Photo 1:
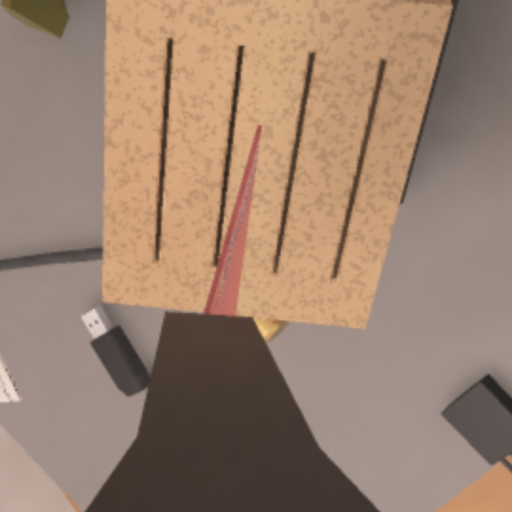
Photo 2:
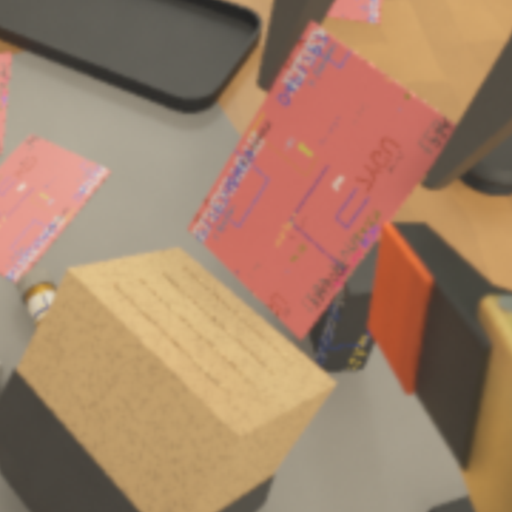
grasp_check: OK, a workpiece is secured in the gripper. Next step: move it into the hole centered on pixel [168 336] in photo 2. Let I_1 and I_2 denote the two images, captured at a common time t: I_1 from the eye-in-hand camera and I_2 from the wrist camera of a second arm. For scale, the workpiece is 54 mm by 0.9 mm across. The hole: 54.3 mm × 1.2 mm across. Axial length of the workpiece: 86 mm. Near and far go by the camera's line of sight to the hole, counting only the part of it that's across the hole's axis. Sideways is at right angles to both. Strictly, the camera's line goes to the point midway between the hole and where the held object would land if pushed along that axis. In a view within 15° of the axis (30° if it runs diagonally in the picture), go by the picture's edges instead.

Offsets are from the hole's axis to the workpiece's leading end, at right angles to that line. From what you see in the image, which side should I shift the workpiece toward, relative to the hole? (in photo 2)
The left
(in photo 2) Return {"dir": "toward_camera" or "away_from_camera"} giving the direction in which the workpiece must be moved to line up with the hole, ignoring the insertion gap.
{"dir": "toward_camera"}
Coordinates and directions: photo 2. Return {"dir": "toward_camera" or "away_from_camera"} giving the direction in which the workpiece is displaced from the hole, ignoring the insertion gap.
{"dir": "away_from_camera"}
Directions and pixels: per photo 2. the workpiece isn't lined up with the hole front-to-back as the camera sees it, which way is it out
back, away from the camera
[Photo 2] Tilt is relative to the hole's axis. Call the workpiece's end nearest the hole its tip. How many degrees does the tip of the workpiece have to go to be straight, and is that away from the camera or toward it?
8°, toward the camera
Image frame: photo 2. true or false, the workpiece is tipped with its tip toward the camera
false
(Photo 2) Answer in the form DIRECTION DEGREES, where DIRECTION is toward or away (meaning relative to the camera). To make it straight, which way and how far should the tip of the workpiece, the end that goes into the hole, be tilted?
toward 8
